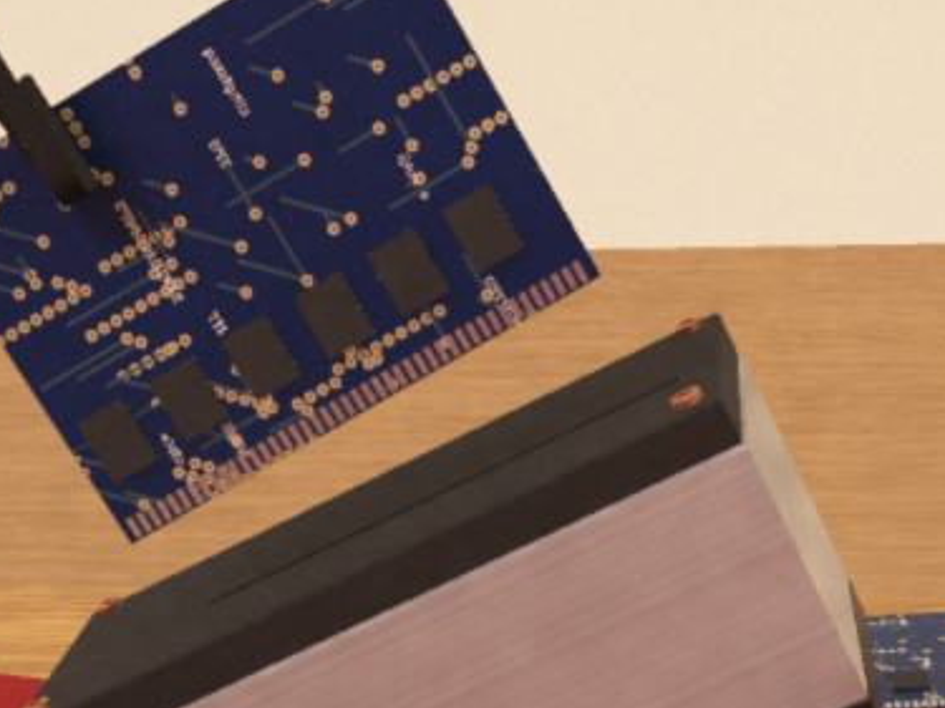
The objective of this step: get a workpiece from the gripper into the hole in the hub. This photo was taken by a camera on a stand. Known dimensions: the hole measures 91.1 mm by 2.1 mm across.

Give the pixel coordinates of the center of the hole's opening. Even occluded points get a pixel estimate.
(438, 493)
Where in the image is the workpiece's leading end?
(362, 412)
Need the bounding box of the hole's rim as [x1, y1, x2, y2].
[216, 382, 667, 601]
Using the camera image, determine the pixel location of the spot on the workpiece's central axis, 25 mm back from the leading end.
(280, 276)
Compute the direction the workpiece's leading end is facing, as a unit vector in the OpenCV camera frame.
[0.49, 0.82, 0.31]
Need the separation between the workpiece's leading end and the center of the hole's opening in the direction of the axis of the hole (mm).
20.2
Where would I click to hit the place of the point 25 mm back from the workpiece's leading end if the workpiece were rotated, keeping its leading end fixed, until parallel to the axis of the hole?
(286, 273)
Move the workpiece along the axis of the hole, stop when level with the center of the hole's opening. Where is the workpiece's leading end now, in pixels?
(420, 519)
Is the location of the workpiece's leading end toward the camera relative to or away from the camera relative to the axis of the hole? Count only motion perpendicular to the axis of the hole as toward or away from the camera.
Toward
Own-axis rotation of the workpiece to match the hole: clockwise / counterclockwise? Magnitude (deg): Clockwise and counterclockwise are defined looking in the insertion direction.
1° clockwise
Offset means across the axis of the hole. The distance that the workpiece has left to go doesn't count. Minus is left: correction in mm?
4.7 mm
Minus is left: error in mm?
-4.7 mm
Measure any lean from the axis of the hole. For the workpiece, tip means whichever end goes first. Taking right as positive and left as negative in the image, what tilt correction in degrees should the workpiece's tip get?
-3°
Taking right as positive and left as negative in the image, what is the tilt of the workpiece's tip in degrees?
3°
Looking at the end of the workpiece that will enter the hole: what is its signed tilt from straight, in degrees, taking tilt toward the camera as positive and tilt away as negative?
4°
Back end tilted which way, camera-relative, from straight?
Away from the camera.
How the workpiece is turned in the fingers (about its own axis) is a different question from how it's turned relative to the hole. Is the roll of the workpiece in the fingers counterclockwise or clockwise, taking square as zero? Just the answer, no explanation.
Clockwise
